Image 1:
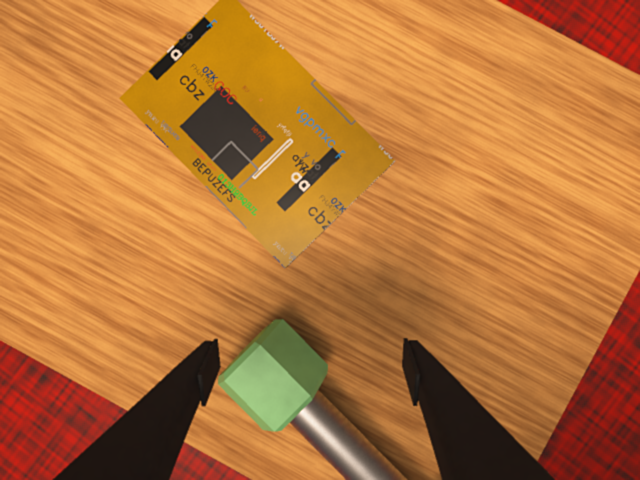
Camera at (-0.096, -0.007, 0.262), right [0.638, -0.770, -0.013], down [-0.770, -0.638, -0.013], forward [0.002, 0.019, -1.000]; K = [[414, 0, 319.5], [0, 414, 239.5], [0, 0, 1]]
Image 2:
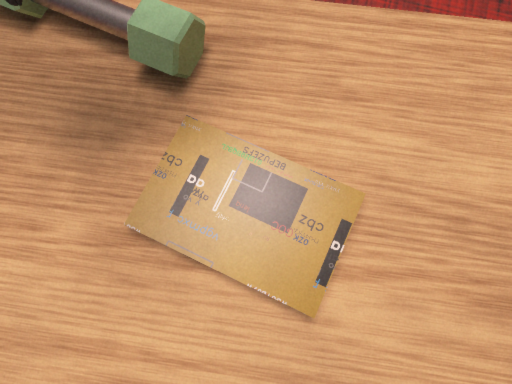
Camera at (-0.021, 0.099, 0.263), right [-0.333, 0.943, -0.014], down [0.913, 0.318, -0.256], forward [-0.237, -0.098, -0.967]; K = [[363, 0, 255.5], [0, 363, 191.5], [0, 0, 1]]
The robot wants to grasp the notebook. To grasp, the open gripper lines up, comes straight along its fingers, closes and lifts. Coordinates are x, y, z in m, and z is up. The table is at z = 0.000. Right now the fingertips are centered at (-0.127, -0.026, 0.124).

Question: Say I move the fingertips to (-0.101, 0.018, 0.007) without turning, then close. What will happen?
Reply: A finger hits the notebook on the way in.

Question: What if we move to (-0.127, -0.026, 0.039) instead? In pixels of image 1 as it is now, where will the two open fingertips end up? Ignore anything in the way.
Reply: (259, 311) and (373, 311)

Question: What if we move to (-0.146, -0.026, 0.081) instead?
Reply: (217, 360) and (356, 359)
